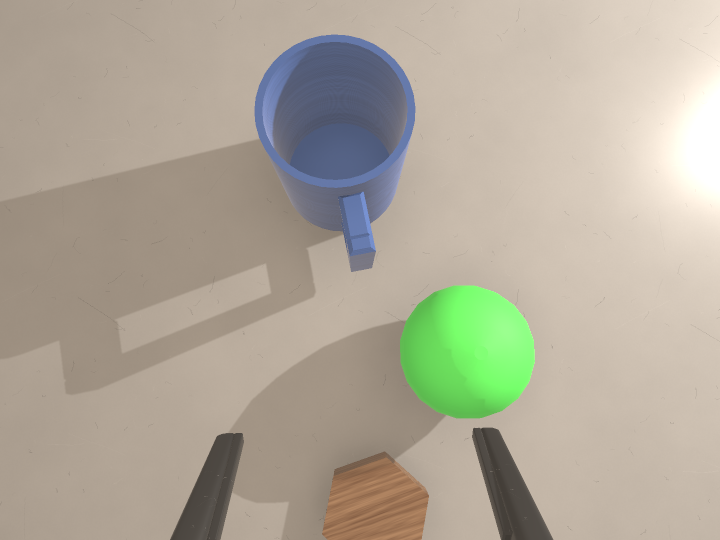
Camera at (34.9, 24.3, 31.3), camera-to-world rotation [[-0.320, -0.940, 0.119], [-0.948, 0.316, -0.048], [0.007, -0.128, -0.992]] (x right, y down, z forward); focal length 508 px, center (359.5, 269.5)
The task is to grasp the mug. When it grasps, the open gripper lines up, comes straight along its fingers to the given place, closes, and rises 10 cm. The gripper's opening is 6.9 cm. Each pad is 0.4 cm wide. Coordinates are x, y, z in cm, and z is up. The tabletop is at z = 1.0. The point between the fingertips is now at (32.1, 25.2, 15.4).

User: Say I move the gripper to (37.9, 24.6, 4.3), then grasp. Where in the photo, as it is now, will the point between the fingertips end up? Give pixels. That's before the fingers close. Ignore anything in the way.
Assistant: (333, 282)

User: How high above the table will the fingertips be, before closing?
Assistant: 3.3 cm

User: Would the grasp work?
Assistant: No

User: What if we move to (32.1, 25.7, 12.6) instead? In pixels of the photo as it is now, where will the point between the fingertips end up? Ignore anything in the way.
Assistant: (344, 424)

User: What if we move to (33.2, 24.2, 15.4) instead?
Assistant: (378, 386)

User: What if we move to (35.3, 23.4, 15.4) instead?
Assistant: (381, 312)

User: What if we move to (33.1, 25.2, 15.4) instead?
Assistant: (346, 399)

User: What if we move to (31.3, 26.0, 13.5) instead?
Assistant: (343, 453)

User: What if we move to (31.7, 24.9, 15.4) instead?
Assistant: (372, 441)

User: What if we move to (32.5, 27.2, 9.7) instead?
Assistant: (308, 414)
